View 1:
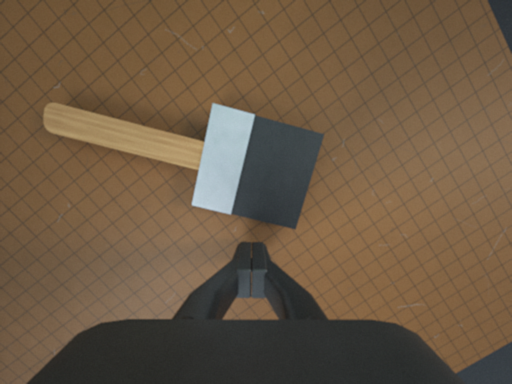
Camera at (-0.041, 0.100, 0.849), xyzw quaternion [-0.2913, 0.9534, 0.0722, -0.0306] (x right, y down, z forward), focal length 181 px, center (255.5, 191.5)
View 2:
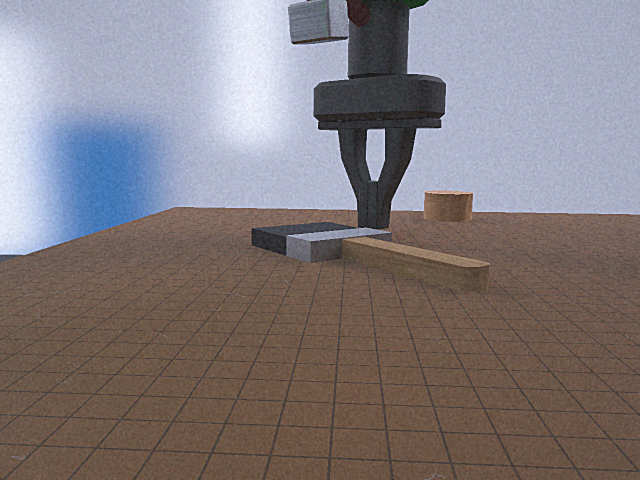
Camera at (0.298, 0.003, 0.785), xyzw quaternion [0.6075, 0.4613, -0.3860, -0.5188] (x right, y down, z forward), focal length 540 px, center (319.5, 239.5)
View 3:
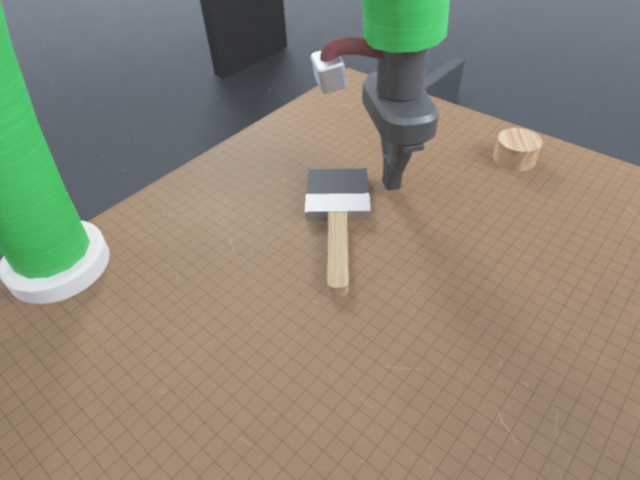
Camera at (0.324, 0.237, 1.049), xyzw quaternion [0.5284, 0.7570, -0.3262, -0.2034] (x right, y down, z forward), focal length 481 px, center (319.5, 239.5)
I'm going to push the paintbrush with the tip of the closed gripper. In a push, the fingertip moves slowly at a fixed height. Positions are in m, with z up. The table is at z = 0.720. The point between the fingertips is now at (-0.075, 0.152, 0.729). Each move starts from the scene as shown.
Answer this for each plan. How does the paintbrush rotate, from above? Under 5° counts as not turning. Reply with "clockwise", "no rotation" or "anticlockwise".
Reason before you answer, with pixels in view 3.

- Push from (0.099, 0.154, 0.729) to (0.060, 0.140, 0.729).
Center of mass: (337, 210)
Path: (338, 310) to (337, 272)
The line of the push goes through the center of mass.
That leaves almost no lever to turn it.
Answer: no rotation

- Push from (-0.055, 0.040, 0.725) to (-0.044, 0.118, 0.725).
Center of mass: (337, 210)
Path: (287, 177) to (351, 198)
Looking along the push, its line passes 0.025 m left of the center of mass.
Pushing on the left turns it clockwise.
Answer: clockwise

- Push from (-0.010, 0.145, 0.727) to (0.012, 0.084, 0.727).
Center of mass: (337, 210)
Path: (367, 224) to (300, 224)
Looking along the push, its line passes 0.021 m left of the center of mass.
Pushing on the left turns it clockwise.
Answer: clockwise
